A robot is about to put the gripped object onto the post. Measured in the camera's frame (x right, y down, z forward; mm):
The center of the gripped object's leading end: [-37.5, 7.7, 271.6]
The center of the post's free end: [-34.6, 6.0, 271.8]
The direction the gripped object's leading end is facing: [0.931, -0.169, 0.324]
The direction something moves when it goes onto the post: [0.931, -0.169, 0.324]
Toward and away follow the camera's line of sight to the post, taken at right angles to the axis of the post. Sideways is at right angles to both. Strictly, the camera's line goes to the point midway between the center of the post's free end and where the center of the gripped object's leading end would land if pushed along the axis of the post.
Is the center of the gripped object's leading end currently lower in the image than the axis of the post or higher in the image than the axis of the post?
lower
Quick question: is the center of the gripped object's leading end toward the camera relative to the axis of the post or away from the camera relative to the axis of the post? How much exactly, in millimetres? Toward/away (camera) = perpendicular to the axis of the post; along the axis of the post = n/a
away, 0.8 mm
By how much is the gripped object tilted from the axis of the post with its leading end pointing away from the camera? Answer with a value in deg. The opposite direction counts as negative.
0.0
